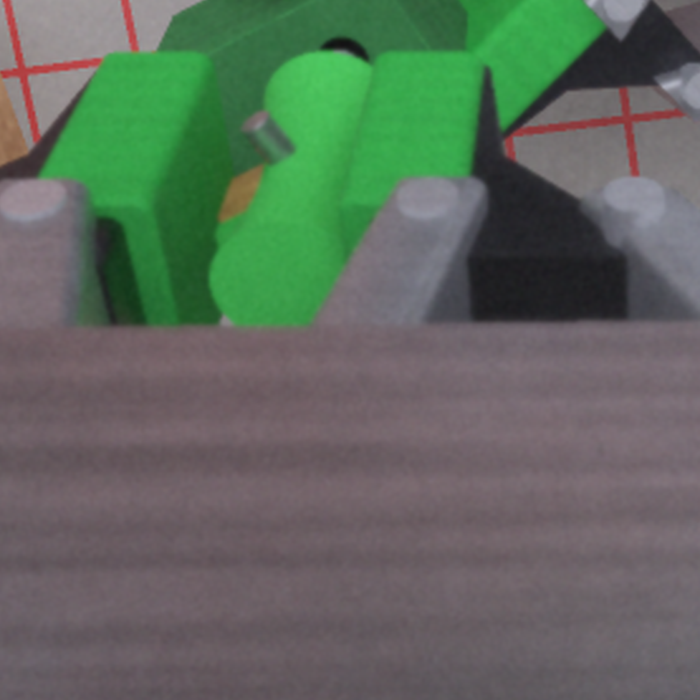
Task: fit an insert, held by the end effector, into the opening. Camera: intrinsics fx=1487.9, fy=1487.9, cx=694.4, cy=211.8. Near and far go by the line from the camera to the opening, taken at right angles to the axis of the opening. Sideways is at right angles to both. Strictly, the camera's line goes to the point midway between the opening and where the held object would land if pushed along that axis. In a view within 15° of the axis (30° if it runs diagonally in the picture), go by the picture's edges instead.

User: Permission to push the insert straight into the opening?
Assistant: Yes. It's lined up and straight, so guide it straight in.
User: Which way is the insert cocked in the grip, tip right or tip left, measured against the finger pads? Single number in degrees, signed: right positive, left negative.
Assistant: -2
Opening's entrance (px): (343, 58)
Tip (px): (341, 68)
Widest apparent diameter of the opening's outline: 50 px
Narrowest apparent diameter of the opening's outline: 41 px
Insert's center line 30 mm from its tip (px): (300, 243)
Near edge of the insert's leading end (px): (346, 50)
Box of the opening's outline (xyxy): [319, 37, 368, 79]
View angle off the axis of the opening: 31 degrees
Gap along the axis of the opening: 1.6 mm
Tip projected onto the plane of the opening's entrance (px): (343, 60)
